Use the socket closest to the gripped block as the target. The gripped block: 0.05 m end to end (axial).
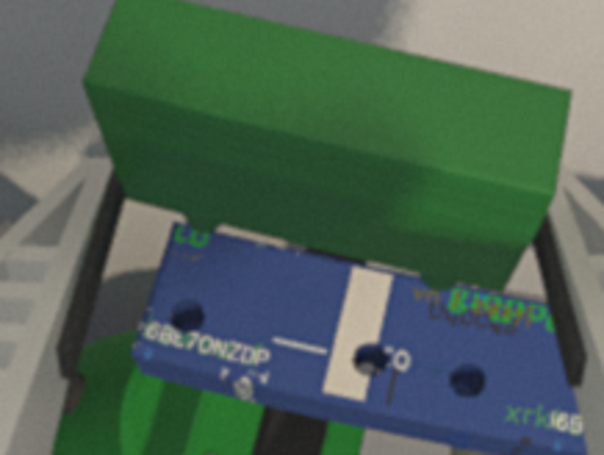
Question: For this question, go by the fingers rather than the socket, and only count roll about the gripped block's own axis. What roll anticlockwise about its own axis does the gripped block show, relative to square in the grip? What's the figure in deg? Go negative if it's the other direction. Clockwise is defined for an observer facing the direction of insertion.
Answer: -14
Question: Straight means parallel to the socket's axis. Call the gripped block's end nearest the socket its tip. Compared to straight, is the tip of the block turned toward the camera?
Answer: No
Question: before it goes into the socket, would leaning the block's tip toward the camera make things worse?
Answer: no
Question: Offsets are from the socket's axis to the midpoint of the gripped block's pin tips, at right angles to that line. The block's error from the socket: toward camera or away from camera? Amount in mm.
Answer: Toward camera, 1.1 mm.
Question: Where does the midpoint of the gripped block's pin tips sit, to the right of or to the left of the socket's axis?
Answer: Right
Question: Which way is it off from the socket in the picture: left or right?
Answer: Right
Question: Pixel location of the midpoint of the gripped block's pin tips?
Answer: (321, 243)
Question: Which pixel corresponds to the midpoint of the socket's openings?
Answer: (277, 337)
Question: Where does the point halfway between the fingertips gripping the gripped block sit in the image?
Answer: (324, 177)
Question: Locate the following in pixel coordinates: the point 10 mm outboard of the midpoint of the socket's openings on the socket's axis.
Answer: (276, 321)
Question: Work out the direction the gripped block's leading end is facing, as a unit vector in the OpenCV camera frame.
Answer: [-0.03, 0.51, 0.86]
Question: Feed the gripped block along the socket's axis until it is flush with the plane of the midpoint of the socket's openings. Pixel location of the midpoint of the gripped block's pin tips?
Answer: (319, 341)
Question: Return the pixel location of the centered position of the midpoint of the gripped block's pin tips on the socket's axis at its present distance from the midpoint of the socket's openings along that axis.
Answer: (268, 238)
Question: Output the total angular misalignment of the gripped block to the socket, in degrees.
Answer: 2°
